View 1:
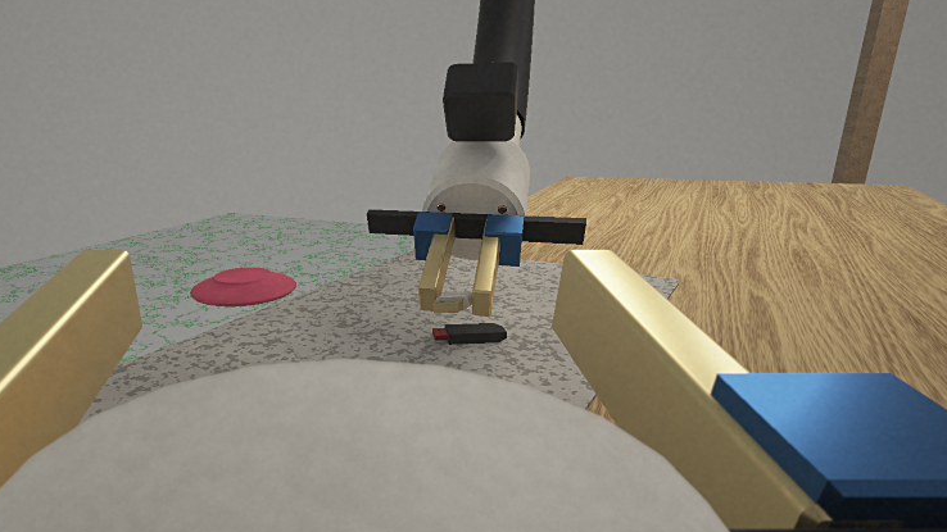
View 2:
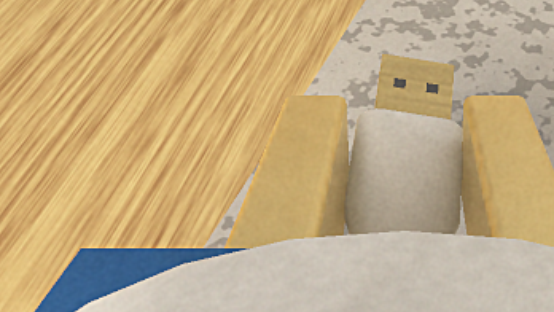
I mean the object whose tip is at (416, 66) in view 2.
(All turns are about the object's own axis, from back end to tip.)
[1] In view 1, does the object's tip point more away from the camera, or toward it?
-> toward
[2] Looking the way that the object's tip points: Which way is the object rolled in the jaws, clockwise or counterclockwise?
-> clockwise
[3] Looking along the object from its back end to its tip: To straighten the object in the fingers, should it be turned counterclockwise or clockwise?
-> counterclockwise
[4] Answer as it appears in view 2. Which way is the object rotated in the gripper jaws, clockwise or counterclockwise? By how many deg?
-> 8 degrees clockwise
